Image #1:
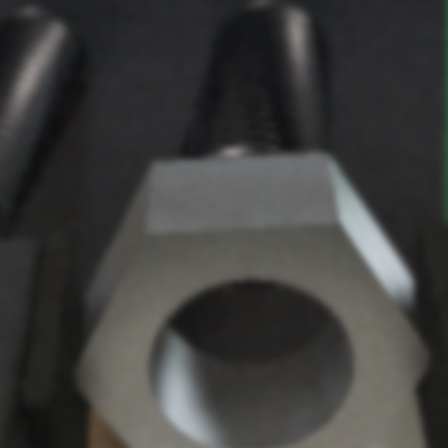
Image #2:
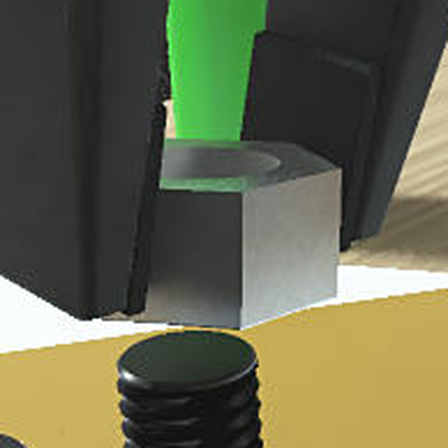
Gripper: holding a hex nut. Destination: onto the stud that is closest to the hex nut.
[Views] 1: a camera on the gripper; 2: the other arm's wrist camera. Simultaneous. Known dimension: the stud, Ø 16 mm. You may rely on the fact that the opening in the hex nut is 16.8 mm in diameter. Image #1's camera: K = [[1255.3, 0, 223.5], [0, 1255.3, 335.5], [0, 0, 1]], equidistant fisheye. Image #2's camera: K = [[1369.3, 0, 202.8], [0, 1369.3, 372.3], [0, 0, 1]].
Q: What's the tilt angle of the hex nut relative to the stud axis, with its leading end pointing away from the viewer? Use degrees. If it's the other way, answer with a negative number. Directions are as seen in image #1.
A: 1
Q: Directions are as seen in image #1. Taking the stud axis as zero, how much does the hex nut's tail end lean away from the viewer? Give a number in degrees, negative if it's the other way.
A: -1
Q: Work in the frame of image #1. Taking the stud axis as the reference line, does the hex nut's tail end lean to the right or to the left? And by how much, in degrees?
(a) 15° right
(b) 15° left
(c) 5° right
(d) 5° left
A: c
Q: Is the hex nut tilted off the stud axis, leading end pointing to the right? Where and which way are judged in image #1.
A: no
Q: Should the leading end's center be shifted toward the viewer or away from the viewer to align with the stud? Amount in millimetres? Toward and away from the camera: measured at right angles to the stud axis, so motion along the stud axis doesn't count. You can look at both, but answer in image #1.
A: toward, 2.2 mm
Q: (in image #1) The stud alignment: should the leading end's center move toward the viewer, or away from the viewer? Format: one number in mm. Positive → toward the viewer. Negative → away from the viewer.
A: 2.2
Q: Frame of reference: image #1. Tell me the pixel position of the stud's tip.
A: [246, 224]
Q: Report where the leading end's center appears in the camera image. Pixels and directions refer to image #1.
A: [247, 286]
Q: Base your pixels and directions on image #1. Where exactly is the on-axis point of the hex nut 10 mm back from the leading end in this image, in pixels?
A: [250, 345]
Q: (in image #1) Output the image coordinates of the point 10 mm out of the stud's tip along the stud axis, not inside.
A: [238, 275]
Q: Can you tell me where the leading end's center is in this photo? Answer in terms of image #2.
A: [199, 289]
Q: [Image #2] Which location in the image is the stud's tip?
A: [185, 355]
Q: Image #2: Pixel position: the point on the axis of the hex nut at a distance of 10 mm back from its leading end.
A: [198, 196]
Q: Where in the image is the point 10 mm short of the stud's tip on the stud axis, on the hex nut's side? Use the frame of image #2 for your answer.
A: [178, 268]
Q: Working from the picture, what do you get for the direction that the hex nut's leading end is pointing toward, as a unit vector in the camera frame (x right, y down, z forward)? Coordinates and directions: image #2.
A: [0.01, 0.94, 0.34]
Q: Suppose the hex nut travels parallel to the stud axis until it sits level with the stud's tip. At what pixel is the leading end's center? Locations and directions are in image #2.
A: [204, 358]
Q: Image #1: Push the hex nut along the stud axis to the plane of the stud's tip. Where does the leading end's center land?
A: [253, 245]
